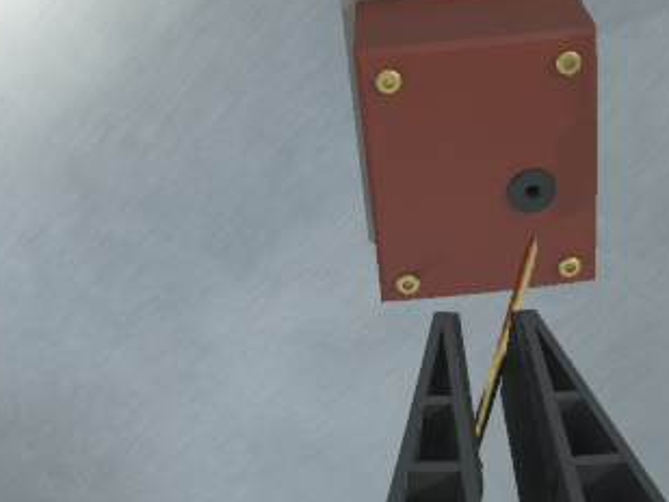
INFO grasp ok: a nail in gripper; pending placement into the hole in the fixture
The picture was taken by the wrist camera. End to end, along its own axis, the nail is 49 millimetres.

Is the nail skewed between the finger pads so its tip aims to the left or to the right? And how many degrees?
right, 19°

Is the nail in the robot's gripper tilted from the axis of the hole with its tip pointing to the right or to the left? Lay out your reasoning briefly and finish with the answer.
Tip at [534, 235]
30 mm back along its center line: [496, 369]
If it were straight, that would be at [564, 346]
The difference has a component of 71.7 px to the left
At about 6.83 px/mm, that's 71.7 / 6.83 = 10.5 mm
Its tail end leans asin(10.5 / 30) = 20° that way, so its tip points to the right
=> right

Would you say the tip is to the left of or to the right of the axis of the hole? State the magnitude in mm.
left, 1.7 mm

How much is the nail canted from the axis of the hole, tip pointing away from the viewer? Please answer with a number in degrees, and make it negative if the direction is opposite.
-5

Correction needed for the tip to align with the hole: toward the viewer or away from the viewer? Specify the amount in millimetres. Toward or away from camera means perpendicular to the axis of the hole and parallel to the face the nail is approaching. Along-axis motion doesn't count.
toward, 2.1 mm

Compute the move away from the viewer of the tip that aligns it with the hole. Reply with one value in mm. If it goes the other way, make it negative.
-2.1

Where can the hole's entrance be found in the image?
[532, 193]

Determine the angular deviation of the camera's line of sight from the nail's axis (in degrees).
44°

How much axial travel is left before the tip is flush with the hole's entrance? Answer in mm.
10.3 mm

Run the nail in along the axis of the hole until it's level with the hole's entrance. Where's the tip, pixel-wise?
[526, 205]

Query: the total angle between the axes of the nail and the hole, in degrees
21°

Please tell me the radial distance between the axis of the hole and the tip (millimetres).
2.7 mm
